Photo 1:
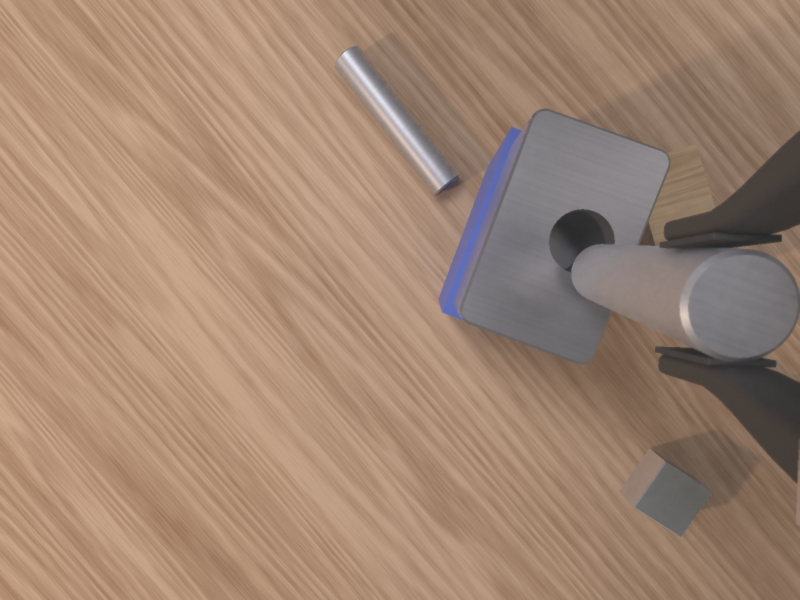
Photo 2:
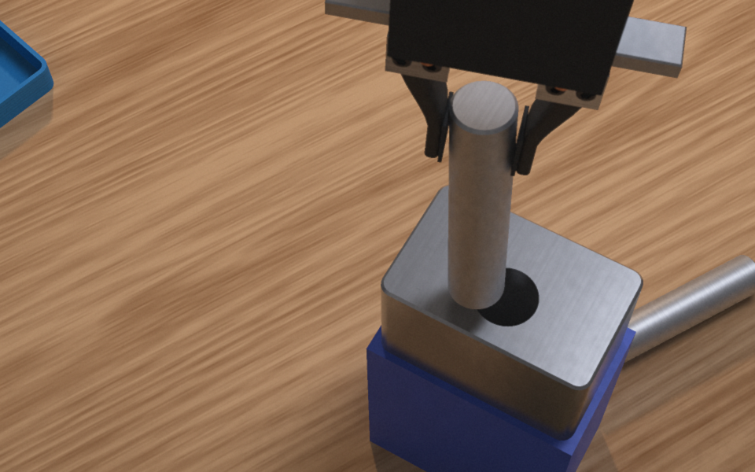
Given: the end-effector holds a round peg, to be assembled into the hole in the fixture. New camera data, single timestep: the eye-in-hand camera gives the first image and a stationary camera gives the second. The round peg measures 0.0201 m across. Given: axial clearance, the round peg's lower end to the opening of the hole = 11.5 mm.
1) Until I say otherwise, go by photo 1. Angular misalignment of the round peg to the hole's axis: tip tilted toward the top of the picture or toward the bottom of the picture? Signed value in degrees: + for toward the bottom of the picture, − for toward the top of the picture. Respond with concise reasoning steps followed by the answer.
Tip at (600, 272)
50 mm back along its center line: (645, 283)
If it were straight, that would be at (656, 275)
The difference has a component of 7.7 px toward the bottom of the picture
At about 3.79 px/mm, that's 7.7 / 3.79 = 2.0 mm
Its back end leans asin(2.0 / 50) = 2° that way, so its tip points toward the top of the picture
Answer: -2
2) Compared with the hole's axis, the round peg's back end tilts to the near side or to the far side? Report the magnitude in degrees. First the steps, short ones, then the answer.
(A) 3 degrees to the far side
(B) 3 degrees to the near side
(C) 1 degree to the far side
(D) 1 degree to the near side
Tip at (600, 272)
50 mm back along its center line: (645, 283)
If it were straight, that would be at (656, 275)
The difference has a component of 11.1 px to the near side
At about 3.88 px/mm, that's 11.1 / 3.88 = 2.9 mm
Its back end leans asin(2.9 / 50) = 3° that way, so its tip points to the far side
Answer: B
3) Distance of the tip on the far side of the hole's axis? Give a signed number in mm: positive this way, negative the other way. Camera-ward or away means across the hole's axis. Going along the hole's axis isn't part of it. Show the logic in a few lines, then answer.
Photo 1: tip at (600, 272), hole at (581, 241)
Photo 2: tip at (475, 286), hole at (506, 296)
Let g be the gap along the axis, d the offset away from photo 1's camera, and s the offset downward in photo 1
s ≈ 11.5 mm
In photo 1 it looks 4.7 mm out along the axis: 0.26 g + 0.96 d - 0.1 s = 4.7
In photo 2 it looks 1.8 mm out along the axis: 0.46 g - 0.89 d - 0.07 s = 1.8
Solving: g = 11.5 mm, d = 3.0 mm
Answer: +3.0
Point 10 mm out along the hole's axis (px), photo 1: (589, 240)
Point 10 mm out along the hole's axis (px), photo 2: (508, 284)
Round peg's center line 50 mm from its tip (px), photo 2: (479, 206)
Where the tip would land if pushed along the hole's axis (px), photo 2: (474, 300)
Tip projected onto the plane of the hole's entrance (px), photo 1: (590, 272)
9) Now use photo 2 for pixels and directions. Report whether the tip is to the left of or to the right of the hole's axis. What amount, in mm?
Left, 11.3 mm
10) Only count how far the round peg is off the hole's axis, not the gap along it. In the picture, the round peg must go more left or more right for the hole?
More right
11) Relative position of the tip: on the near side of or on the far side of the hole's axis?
Near side
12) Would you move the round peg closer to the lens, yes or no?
No
